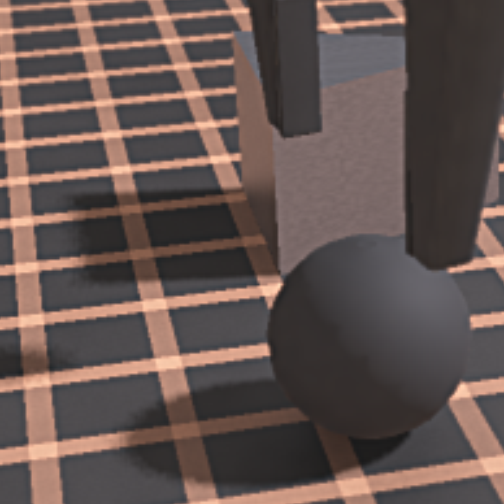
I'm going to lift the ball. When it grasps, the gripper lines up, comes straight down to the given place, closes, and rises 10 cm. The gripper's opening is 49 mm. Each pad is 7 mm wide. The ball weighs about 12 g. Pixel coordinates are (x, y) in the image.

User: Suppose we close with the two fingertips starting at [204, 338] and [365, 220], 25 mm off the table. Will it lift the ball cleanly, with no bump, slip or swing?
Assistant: No.
